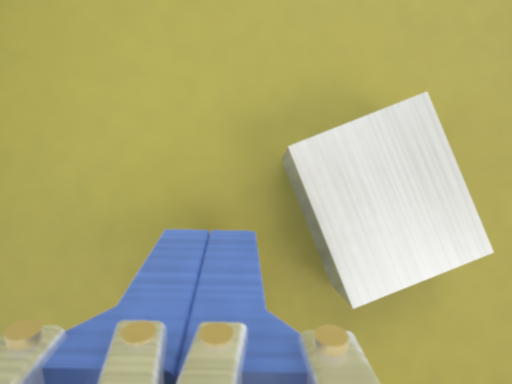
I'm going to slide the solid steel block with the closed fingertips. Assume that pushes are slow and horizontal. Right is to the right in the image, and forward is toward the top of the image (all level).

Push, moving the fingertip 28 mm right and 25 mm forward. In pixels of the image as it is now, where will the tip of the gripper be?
(334, 157)

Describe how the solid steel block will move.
It slides, and turns clockwise by about 20° (seen from above).

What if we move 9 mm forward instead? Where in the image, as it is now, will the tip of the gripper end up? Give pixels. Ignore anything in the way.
(210, 230)

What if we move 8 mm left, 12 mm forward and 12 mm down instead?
(184, 213)

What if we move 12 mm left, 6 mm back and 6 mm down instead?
(161, 291)
